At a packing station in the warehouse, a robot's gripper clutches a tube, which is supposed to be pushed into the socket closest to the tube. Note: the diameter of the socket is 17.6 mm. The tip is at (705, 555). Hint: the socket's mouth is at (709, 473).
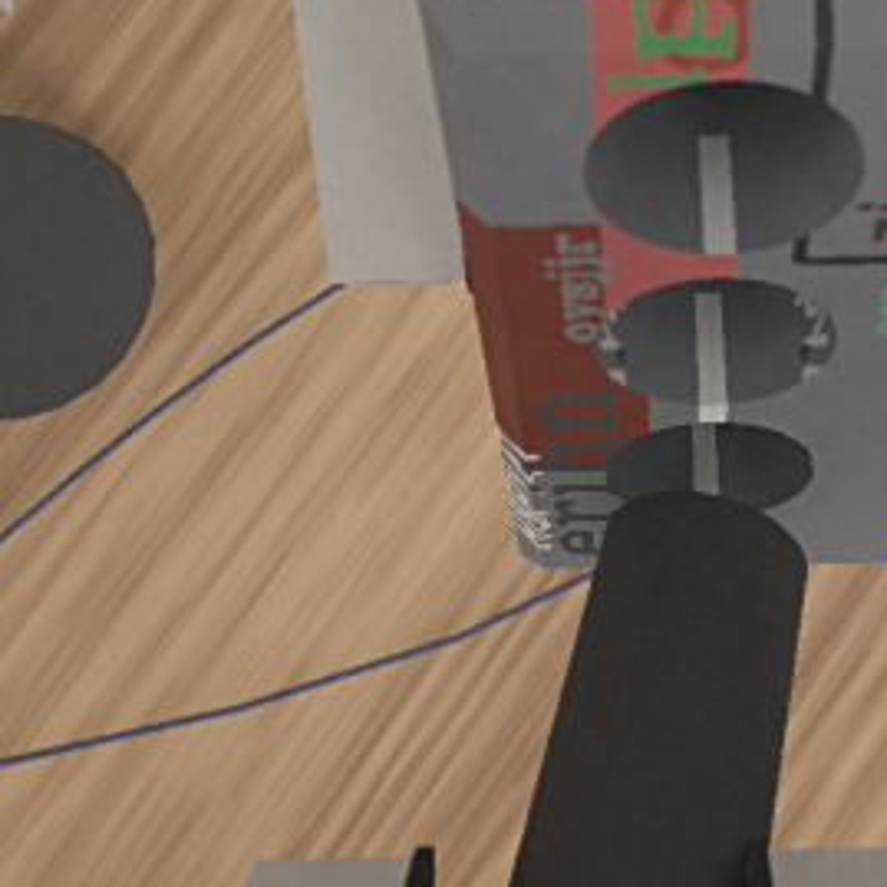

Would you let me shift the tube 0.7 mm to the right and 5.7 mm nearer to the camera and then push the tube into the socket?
Not yet. Swing the tube's back end 12.4° to the right and 10.6° further from the camera, pivoting on its tip. Then make that move, and guide it straight in.
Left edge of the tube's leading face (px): (605, 539)
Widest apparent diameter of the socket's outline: 210 px
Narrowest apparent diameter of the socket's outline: 96 px
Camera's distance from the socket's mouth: 12.2 cm
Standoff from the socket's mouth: 4.6 mm
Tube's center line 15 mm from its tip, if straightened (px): (713, 745)
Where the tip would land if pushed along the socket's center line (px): (703, 503)
